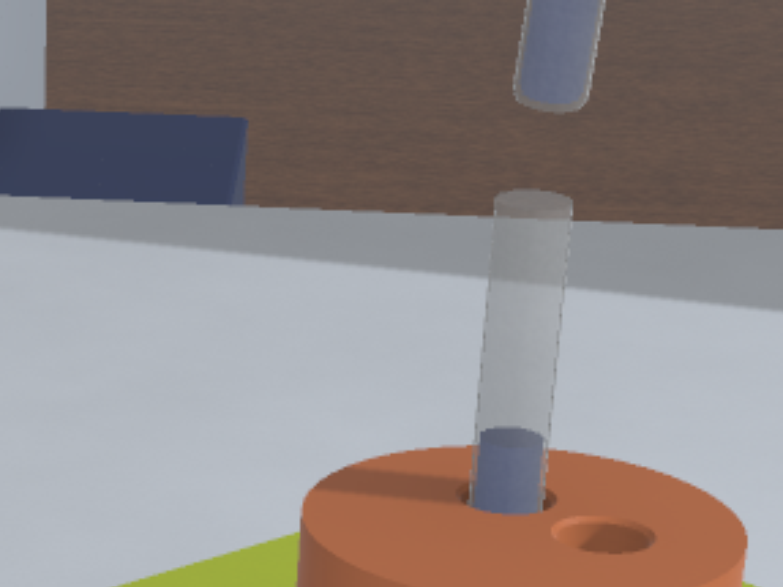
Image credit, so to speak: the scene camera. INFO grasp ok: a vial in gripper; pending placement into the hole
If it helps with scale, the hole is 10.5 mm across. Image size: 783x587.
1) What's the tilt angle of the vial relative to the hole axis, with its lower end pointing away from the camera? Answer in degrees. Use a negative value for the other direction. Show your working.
If it were straight, the vial would be seen about 77° from end-on
It's seen about 70° from end-on
Its upper end leans 77 - 70 = 7° nearer to the camera, so its lower end points further from the camera
=> 7
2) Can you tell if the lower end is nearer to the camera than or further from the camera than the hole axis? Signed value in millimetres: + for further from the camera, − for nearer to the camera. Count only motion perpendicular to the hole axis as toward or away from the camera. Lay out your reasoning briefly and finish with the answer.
Lower end at (549, 100), hole at (603, 534)
Gap along the axis ≈ 42.5 mm
Pushed straight in, it lands at (515, 453)
Its miss has a component of 73.1 px further from the camera
Scale that way ≈ 3.0 px/mm
Offset = 73.1 / 3.0 = 24.4 mm
=> 24.4
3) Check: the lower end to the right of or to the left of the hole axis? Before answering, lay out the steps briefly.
Lower end at (549, 100), hole at (603, 534)
Gap along the axis ≈ 42.5 mm
Pushed straight in, it lands at (515, 453)
Its miss has a component of 95.8 px to the left
Scale that way ≈ 8.76 px/mm
Offset = 95.8 / 8.76 = 10.9 mm
=> left
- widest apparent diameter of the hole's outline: 95 px
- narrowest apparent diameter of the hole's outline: 33 px
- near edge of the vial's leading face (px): (547, 111)
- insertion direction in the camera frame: [-0.01, 0.89, 0.45]
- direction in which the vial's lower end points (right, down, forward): [-0.05, 0.83, 0.56]
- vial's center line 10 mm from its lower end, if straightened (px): (557, 11)
